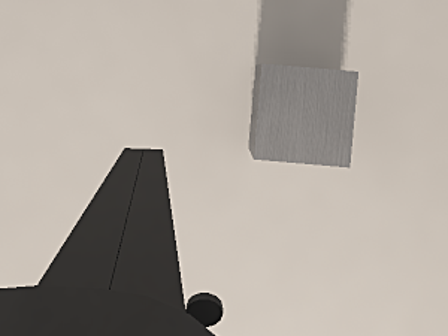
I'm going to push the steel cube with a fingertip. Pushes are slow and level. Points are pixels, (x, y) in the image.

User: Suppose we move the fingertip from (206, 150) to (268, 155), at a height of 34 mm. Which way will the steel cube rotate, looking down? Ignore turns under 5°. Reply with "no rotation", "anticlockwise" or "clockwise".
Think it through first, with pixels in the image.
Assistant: In the image, it goes mostly right.
The center of mass is at (299, 112). Projected to the push's height, it's at (304, 114).
The push's line passes below the center of mass.
Pushing right, below the center of mass, turns it counterclockwise.
Answer: anticlockwise
